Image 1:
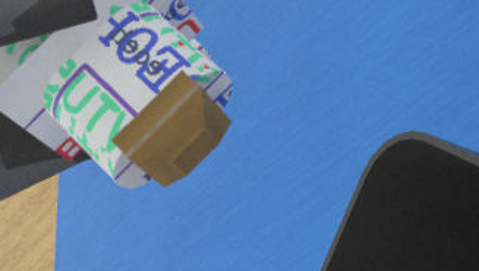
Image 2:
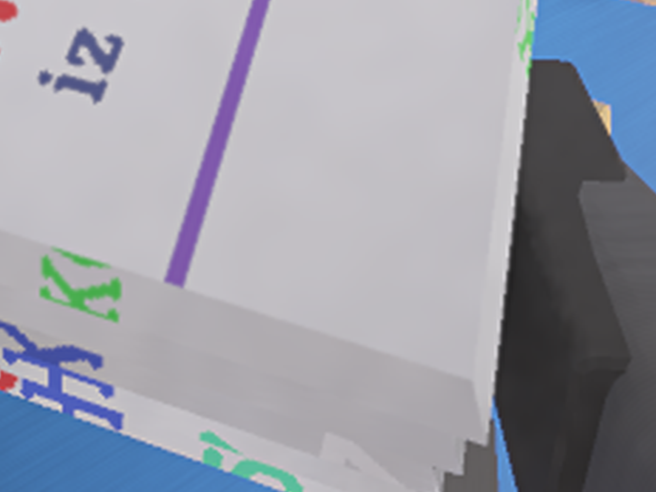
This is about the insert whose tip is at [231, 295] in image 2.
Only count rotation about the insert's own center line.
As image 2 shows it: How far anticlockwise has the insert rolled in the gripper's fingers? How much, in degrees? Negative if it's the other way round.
-14.6
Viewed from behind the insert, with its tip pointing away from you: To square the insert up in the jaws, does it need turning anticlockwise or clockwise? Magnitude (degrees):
Anticlockwise, 14.6°
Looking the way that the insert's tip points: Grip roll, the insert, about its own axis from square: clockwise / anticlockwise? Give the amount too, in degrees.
Clockwise, 14.6°
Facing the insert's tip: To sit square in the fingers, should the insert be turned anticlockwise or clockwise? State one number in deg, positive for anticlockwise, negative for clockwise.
-14.6
